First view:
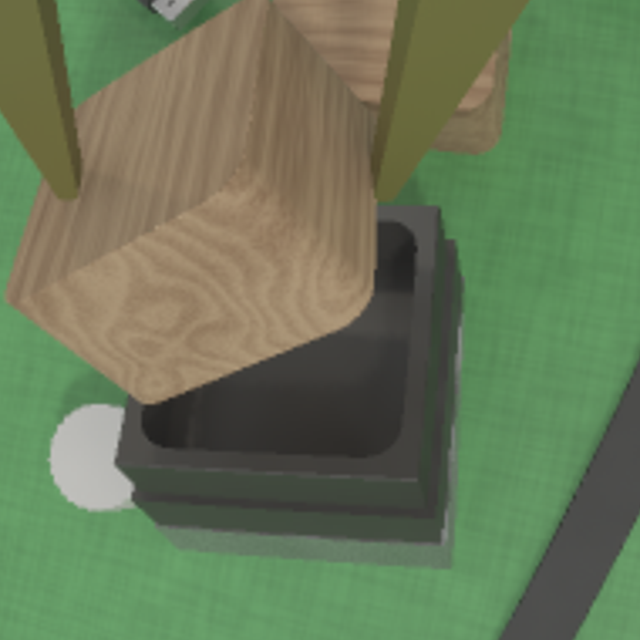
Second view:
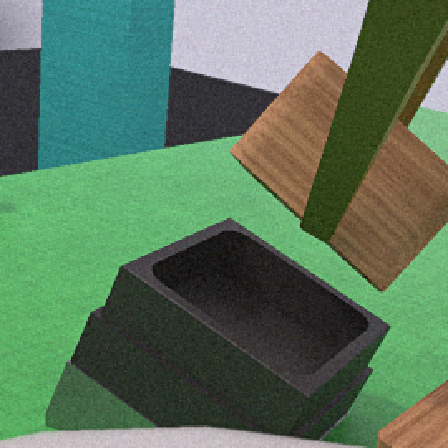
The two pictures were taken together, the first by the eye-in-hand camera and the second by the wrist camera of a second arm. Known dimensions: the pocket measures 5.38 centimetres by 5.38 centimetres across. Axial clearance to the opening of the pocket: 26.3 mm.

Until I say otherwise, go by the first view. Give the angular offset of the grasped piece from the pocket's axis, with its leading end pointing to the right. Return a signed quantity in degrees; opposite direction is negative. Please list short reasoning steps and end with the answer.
Leading end at (257, 254)
30 mm back along its center line: (148, 153)
If it were straight, that would be at (212, 158)
The difference has a component of 56.9 px to the left
At about 6.02 px/mm, that's 56.9 / 6.02 = 9.5 mm
Its rear end leans asin(9.5 / 30) = 18° that way, so its leading end points to the right
Answer: 18
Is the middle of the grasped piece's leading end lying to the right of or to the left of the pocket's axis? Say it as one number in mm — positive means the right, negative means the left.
2.3
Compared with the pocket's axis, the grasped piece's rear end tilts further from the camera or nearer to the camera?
Further
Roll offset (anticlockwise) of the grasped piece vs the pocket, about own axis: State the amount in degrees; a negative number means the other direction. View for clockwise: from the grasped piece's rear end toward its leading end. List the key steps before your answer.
Across its leading end, its midline runs from (153, 304) to (376, 198)
Matched to the pocket, that would run from (157, 290) to (375, 213)
So it's rolled about 8° anticlockwise
Answer: 8
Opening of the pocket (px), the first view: (280, 330)
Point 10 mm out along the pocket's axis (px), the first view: (269, 307)
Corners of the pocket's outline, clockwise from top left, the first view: (179, 223), (419, 220), (398, 459), (135, 446)
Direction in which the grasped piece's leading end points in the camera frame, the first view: [0.65, 0.52, 0.56]
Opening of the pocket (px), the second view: (265, 297)
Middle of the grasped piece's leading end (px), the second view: (309, 226)
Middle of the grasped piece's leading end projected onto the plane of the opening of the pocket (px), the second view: (269, 302)
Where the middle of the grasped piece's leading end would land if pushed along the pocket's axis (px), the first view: (288, 321)
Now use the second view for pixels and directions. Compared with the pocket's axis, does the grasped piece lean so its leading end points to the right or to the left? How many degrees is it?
15 degrees left
